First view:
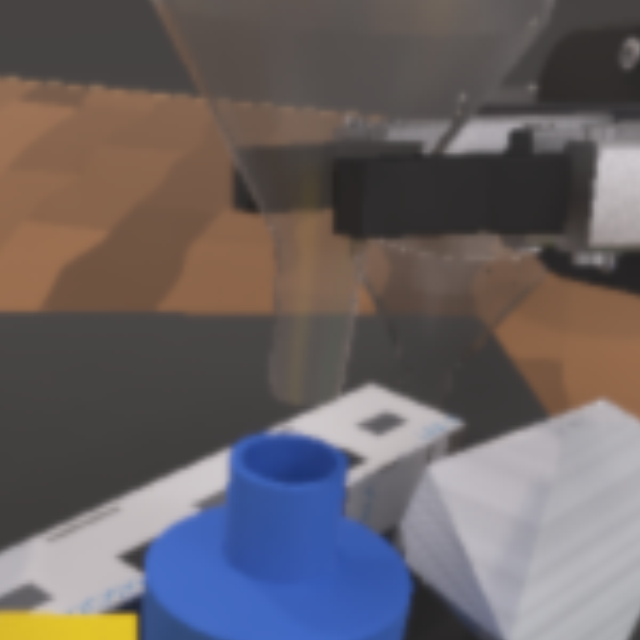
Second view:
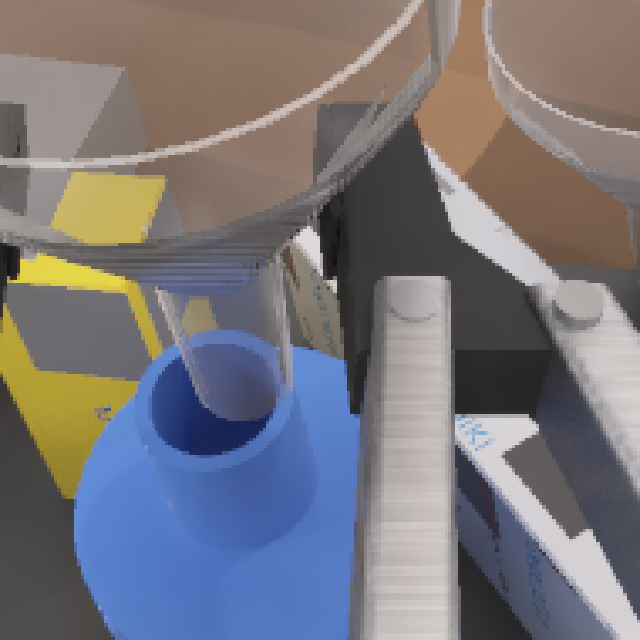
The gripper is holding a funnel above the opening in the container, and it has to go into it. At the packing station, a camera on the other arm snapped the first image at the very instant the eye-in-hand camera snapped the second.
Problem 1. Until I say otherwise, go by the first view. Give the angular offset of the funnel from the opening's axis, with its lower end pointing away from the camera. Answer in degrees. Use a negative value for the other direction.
-3
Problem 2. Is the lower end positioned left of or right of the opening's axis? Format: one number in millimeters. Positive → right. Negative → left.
1.6
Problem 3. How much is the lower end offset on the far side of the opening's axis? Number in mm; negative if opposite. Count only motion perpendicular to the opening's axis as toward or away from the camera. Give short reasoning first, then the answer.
The first view: lower end at [305, 392], opening at [288, 459]
The second view: lower end at [244, 377], opening at [213, 397]
Let g be the gap along the axis, d the offset away from the first view's camera, and s the offset to the right in the first view
s ≈ 1.6 mm
In the first view it looks 11.8 mm out along the axis: 0.88 g + 0.47 d = 11.8
In the second view it looks 1.0 mm out along the axis: 0.59 g - 0.52 d - 0.61 s = 1.0
Solving: g = 9.6 mm, d = 7.1 mm
Final answer: 7.1
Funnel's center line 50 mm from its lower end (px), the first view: [339, 79]
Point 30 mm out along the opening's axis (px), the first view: [306, 292]
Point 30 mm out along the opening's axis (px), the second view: [159, 246]
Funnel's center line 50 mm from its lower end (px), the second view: [168, 84]
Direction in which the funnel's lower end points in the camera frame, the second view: [0.18, 0.75, 0.64]
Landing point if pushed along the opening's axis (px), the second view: [259, 422]
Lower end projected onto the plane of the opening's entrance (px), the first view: [300, 441]
